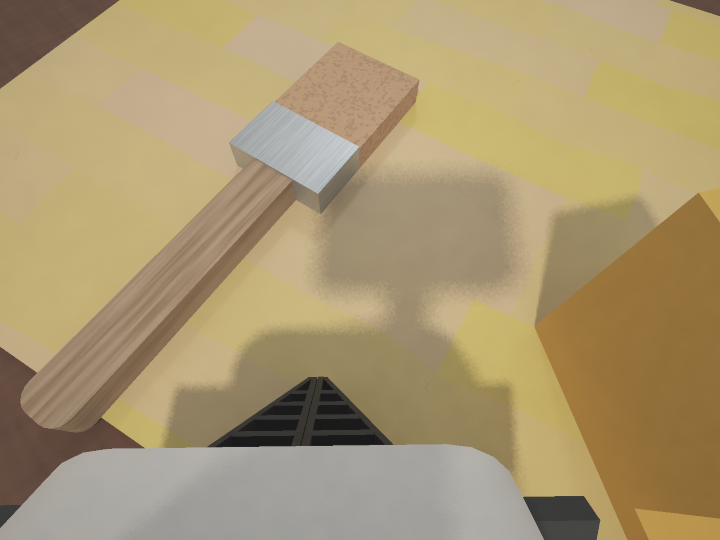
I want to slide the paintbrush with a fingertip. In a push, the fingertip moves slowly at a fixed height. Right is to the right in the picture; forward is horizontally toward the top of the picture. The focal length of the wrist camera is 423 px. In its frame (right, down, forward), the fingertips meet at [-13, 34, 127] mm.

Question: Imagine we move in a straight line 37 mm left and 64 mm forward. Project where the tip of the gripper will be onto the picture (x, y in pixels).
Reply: [223, 205]

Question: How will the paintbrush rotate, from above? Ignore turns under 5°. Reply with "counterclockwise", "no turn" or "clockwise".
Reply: clockwise
